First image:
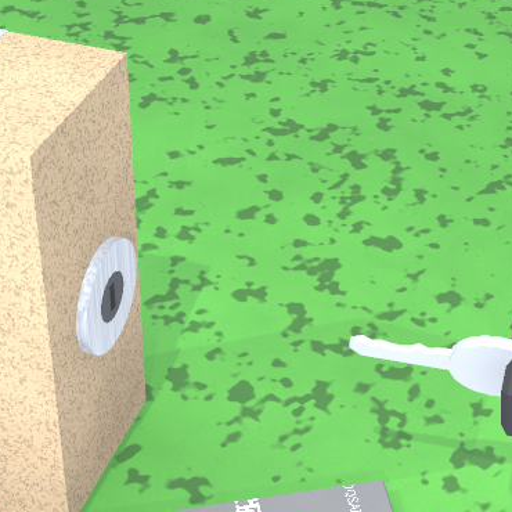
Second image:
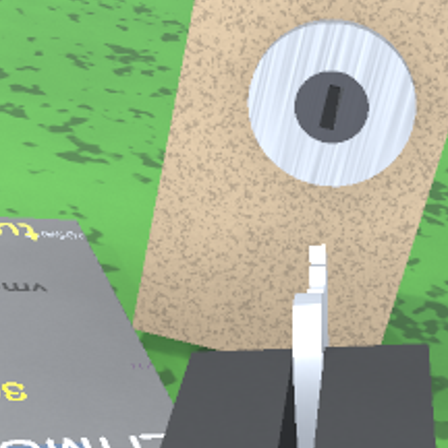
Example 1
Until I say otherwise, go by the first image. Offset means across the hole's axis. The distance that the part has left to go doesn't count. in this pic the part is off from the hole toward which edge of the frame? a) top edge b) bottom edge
a

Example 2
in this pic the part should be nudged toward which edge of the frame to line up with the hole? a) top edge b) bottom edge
b

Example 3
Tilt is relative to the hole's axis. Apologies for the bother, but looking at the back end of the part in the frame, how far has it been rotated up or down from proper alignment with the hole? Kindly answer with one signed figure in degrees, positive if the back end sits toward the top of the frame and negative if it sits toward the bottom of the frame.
+2°

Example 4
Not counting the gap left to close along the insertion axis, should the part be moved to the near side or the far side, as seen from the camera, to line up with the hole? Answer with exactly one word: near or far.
near

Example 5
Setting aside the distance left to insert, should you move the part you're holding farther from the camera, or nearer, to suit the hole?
Nearer

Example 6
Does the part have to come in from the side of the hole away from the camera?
Yes

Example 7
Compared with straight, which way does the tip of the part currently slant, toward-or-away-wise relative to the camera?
Toward the camera

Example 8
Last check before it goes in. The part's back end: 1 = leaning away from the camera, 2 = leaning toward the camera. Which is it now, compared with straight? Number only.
1

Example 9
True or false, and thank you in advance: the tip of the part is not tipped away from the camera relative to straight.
True
